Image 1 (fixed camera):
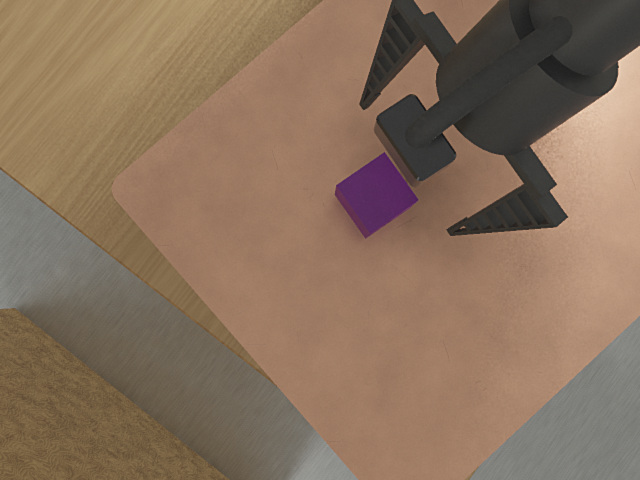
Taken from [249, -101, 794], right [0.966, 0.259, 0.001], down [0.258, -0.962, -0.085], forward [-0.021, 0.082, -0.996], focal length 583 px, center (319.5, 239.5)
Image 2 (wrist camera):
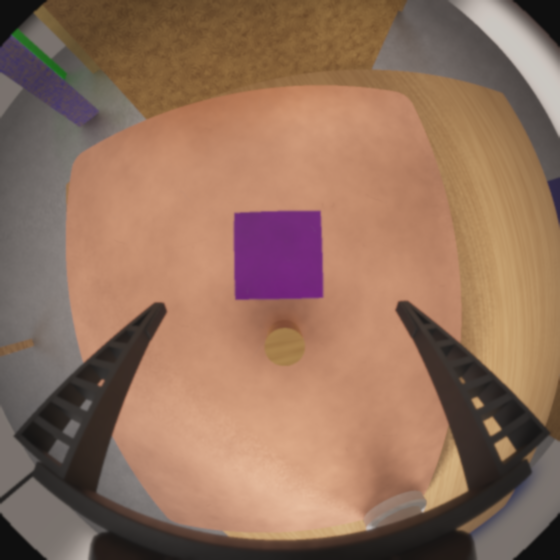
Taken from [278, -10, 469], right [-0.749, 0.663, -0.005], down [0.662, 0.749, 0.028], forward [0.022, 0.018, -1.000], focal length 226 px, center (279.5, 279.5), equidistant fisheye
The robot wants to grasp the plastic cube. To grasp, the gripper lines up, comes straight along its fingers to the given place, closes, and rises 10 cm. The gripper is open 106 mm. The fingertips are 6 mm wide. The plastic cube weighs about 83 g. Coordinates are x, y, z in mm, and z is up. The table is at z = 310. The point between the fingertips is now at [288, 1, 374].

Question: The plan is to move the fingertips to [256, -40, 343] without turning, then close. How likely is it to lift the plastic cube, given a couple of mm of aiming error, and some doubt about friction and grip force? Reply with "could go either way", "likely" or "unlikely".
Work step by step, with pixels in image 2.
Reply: Open fingertips: [187, 213] and [364, 210]
Their height above the table: 33 mm
Way in: clear.
The fingers overlap it by 16 mm from their tips.
Width at the pads: 44 mm
Once gripped, the pads press on it head-on.
Weight: about 83 g
Center of mass: [278, 257]
The pads can hold that.
Answer: likely
